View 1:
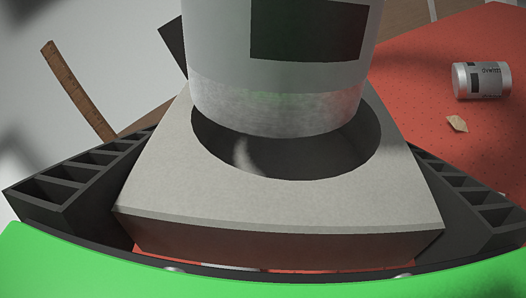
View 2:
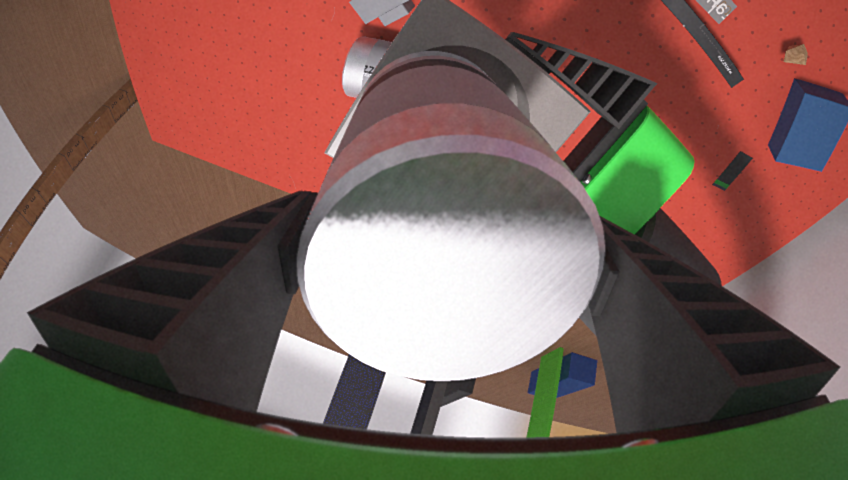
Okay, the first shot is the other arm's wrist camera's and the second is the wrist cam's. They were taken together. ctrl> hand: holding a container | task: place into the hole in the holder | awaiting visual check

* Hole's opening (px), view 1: (288, 107)
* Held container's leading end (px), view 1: (275, 89)
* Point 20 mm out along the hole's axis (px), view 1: (294, 51)
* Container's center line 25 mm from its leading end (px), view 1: (280, 20)
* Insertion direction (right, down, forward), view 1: [-0.03, 0.75, 0.67]
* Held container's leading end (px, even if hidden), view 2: (431, 122)
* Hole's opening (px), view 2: (453, 122)
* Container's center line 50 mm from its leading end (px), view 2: (439, 175)
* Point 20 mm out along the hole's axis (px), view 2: (458, 139)
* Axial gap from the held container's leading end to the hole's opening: 2.4 mm
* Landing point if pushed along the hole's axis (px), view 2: (430, 120)
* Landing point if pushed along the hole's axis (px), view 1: (274, 94)
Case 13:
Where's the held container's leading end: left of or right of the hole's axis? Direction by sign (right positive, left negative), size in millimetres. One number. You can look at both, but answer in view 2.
-9.0
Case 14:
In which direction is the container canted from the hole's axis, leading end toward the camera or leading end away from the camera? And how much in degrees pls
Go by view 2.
0°
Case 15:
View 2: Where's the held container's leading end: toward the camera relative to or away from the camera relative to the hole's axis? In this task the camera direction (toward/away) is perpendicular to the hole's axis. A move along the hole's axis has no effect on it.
Toward
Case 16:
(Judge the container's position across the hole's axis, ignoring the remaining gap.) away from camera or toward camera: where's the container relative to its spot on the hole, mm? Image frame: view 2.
toward camera, 2.5 mm
